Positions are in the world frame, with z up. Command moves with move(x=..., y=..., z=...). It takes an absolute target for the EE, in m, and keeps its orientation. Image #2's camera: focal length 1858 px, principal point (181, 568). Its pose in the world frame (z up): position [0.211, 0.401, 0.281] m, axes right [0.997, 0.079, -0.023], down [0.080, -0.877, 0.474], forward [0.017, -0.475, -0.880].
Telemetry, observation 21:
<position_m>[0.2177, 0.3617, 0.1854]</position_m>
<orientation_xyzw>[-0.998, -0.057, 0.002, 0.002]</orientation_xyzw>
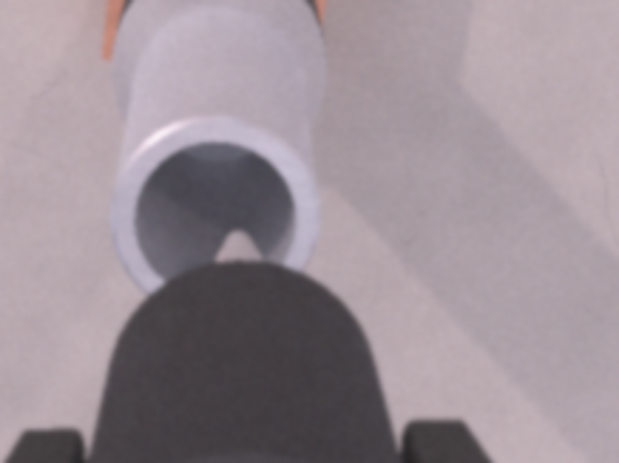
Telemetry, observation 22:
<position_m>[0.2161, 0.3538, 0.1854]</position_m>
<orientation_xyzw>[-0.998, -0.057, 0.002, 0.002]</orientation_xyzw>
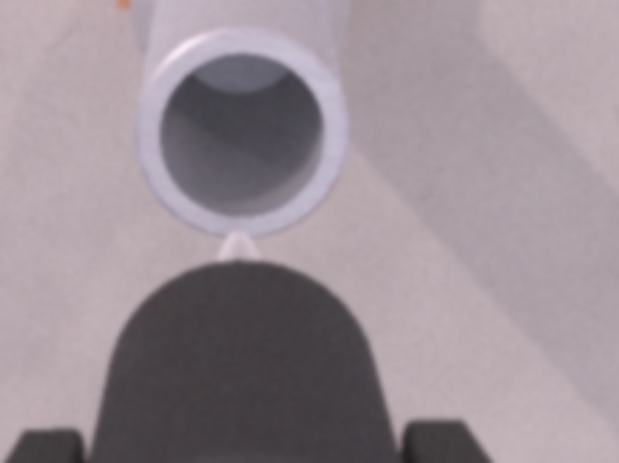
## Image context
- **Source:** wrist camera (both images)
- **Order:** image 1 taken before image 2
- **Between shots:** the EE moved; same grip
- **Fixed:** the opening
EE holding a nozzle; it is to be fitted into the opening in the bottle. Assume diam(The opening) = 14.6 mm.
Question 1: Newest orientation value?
[-0.998, -0.057, 0.002, 0.002]

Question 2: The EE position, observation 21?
[0.2177, 0.3617, 0.1854]

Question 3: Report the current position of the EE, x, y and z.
[0.2161, 0.3538, 0.1854]

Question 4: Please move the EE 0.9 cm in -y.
move(x=0.2161, y=0.3448, z=0.1854)
